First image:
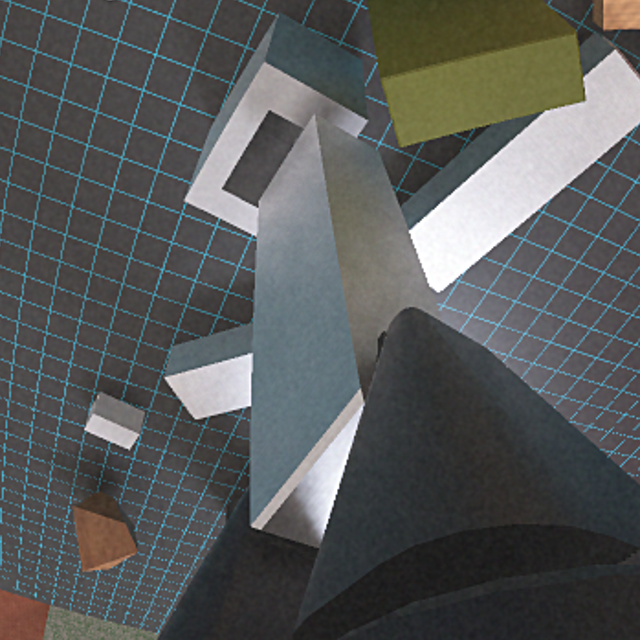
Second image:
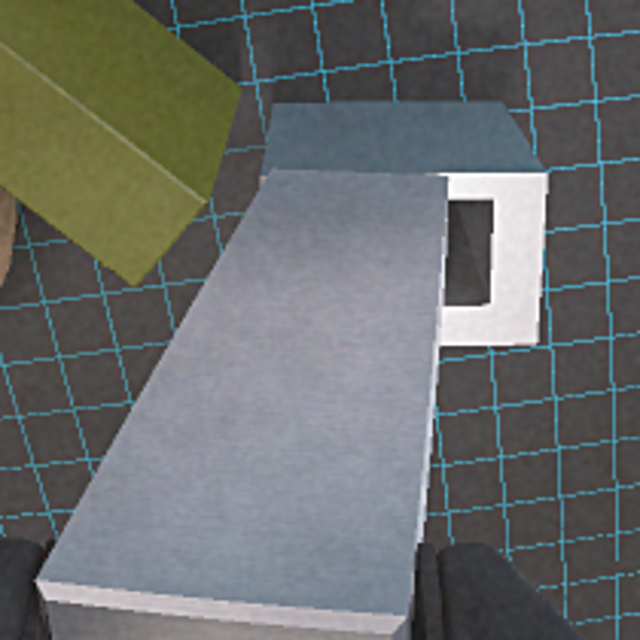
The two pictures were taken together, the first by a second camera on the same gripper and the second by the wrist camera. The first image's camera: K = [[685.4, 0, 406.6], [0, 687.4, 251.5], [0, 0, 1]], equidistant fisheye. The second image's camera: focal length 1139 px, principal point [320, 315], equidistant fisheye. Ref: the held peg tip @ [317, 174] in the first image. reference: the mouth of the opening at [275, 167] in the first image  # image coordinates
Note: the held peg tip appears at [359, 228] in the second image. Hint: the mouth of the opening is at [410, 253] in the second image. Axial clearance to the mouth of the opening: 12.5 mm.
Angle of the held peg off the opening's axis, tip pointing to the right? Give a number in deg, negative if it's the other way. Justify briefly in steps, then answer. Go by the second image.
Tip at [359, 228]
50 mm back along its center line: [327, 339]
If it were straight, that would be at [369, 341]
The difference has a component of 41.4 px to the left
At about 6.59 px/mm, that's 41.4 / 6.59 = 6.3 mm
Its back end leans asin(6.3 / 50) = 7° that way, so its tip points to the right
So: 7

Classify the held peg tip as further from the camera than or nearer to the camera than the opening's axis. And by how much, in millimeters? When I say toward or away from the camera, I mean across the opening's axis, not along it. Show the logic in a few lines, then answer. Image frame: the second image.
The second image: tip at [359, 228], opening at [410, 253]
The first image: tip at [317, 174], opening at [275, 167]
Let g be the gap along the axis, d the offset away from the second image's camera, and s the offset to the right in the second image
s ≈ -9.3 mm
In the second image it looks -6.7 mm out along the axis: 0.37 g + 0.93 d + 0.05 s = -6.7
In the first image it looks 0.2 mm out along the axis: 0.47 g - 0.2 d + 0.86 s = 0.2
Solving: g = 12.5 mm, d = -11.7 mm
So: nearer, 11.7 mm

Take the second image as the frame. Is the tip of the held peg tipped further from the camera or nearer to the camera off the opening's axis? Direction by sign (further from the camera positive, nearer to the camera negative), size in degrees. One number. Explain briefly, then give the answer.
Tip at [359, 228]
50 mm back along its center line: [327, 339]
If it were straight, that would be at [369, 341]
The difference has a component of 6.6 px nearer to the camera
At about 5.92 px/mm, that's 6.6 / 5.92 = 1.1 mm
Its back end leans asin(1.1 / 50) = 1° that way, so its tip points further from the camera
So: 1

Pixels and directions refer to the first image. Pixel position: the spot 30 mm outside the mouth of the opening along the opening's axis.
[268, 213]

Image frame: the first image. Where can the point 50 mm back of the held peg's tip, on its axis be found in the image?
[328, 249]

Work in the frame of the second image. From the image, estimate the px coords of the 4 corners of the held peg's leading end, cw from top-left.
[279, 173], [442, 180], [438, 283], [280, 275]

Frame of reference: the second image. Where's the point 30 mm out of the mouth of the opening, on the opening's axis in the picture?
[422, 313]

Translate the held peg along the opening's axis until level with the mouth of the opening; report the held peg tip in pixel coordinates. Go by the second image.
[357, 207]

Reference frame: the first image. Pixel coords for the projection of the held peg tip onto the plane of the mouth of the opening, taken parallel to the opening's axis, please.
[318, 156]

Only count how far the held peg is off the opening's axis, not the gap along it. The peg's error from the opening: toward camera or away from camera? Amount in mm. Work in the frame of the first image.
Toward camera, 5.5 mm.

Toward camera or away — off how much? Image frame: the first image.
5.5 mm toward the camera.
